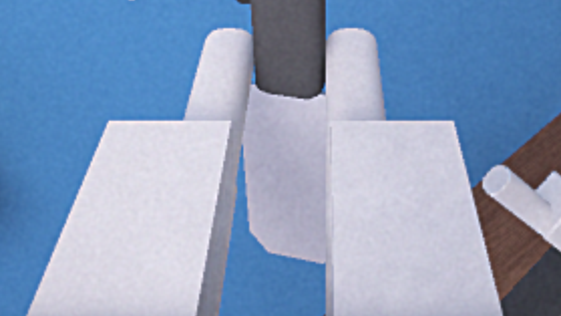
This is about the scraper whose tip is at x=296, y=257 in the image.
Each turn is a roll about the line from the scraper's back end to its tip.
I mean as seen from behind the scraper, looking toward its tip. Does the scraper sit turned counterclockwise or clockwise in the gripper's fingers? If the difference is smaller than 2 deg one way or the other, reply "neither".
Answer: Clockwise

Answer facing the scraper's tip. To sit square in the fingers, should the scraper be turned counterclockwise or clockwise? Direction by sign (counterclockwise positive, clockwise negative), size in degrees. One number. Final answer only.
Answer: -13

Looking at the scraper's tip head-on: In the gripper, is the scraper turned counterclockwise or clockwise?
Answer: Counterclockwise

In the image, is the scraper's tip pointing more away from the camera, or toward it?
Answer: Away
